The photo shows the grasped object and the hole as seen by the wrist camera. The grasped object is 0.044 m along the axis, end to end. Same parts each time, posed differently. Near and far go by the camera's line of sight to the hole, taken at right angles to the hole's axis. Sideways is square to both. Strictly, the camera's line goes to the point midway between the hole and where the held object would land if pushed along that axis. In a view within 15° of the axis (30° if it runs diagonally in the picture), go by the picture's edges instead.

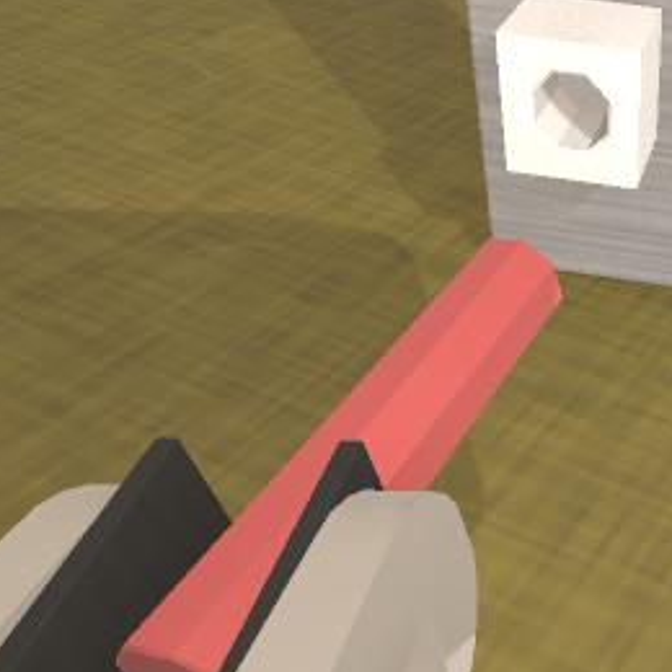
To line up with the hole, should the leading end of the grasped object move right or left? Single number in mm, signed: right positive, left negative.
-3.1

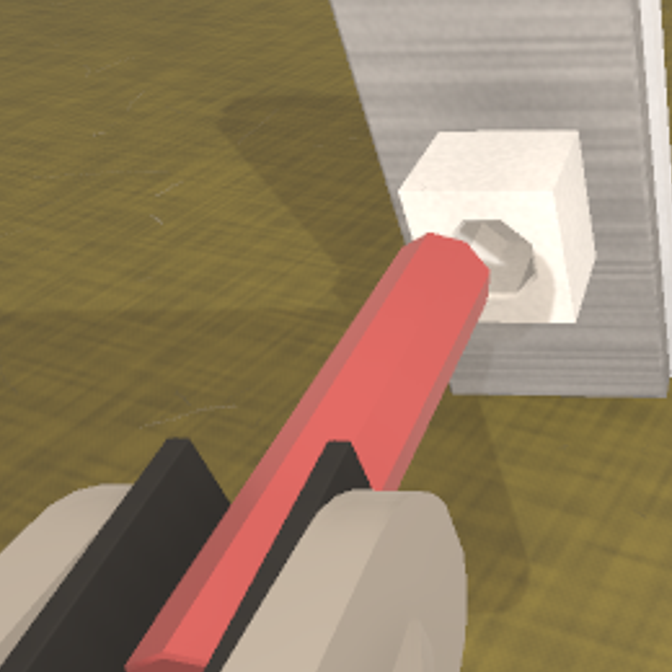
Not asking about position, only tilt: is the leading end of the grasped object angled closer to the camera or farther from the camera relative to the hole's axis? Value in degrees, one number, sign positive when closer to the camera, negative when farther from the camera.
0
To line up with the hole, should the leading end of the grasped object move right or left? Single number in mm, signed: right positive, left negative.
+3.1

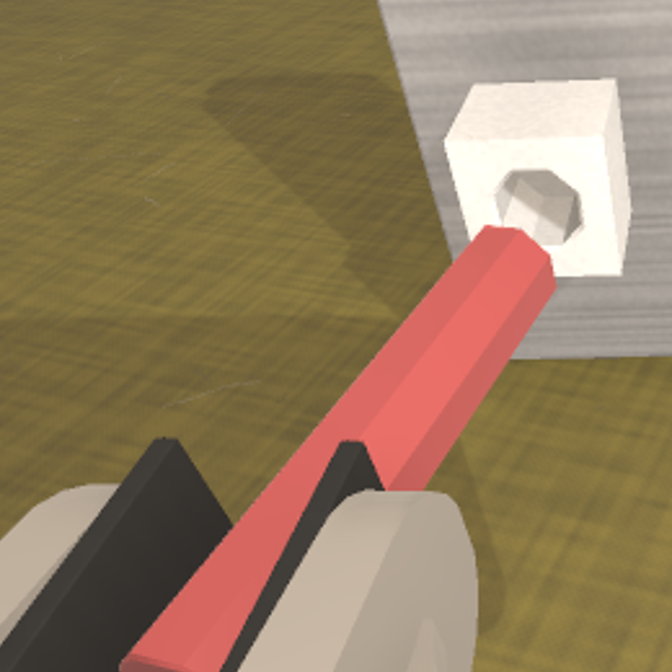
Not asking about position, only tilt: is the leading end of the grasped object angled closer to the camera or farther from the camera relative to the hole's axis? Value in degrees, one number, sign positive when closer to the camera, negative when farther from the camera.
+6
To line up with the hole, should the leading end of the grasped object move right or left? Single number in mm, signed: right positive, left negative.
+0.6
